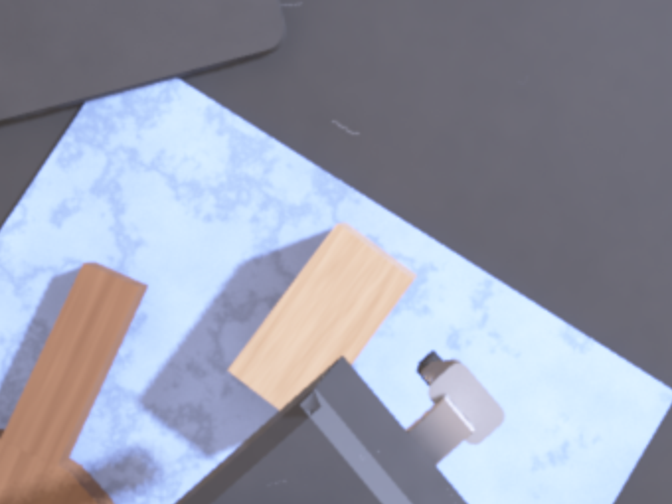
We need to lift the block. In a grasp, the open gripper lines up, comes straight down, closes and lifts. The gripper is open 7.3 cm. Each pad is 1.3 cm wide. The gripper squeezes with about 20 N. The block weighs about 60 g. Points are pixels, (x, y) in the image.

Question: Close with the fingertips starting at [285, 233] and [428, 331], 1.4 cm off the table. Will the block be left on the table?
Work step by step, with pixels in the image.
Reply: Way in: clear.
The fingers overlap it by 2.3 cm from their tips.
Width at the pads: 3.8 cm
Once gripped, the pads press on it head-on.
Weight: about 60 g
Center of mass: [326, 320], 1.9 cm horizontally from the middle of where it's gripped
The pads can hold that.
Answer: No
